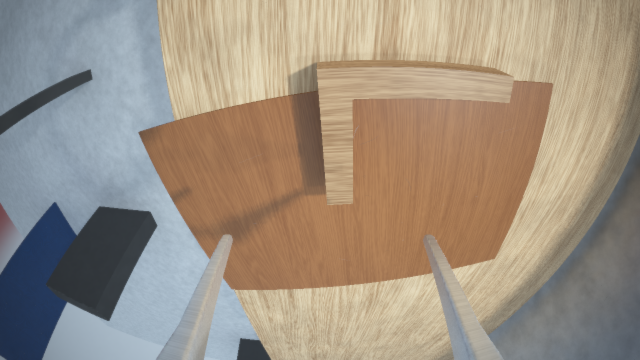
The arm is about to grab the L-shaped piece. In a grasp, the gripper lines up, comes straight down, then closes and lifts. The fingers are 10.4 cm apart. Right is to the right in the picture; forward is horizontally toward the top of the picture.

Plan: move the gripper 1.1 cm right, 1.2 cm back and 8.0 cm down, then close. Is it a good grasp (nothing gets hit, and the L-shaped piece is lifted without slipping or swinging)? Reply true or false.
true

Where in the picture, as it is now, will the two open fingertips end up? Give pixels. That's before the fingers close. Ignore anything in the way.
(274, 172) and (402, 173)

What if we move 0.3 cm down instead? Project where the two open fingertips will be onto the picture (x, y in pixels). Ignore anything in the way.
(233, 233) and (422, 233)

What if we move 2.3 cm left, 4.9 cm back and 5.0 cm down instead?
(234, 231) and (362, 233)
